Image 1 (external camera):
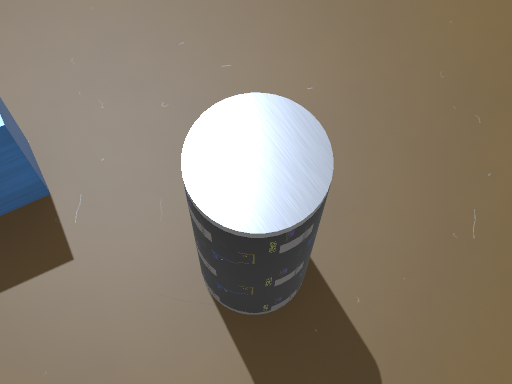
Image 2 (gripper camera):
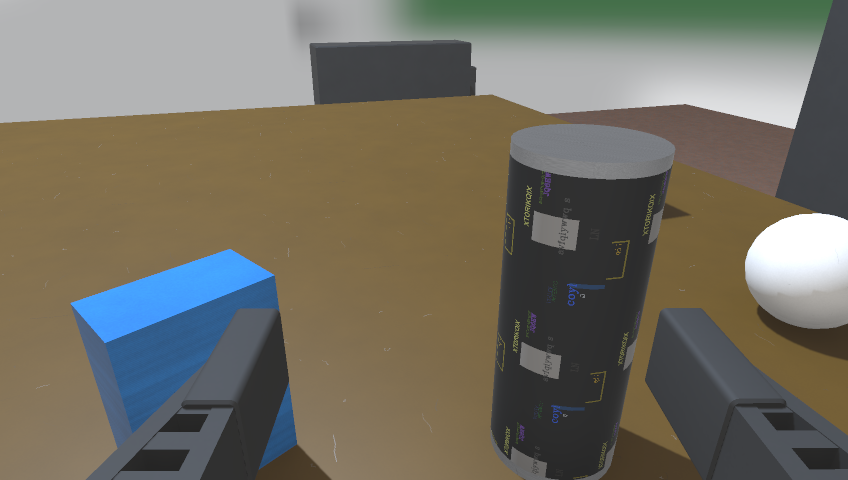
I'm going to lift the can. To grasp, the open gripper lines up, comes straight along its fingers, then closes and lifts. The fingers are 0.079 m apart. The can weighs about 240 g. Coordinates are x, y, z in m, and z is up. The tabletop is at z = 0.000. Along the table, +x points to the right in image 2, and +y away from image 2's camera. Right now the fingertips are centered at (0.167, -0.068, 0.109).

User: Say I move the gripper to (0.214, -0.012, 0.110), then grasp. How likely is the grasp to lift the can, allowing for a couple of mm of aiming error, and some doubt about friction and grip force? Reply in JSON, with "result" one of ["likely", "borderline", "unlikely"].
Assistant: {"result": "unlikely"}

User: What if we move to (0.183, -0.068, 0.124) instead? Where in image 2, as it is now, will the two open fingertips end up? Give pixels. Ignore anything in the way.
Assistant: (353, 286) and (740, 285)

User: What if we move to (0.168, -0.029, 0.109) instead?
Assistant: (321, 265) and (599, 265)

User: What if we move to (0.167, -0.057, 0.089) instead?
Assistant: (304, 389) and (619, 388)

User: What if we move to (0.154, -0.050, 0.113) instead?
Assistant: (246, 289) and (569, 289)
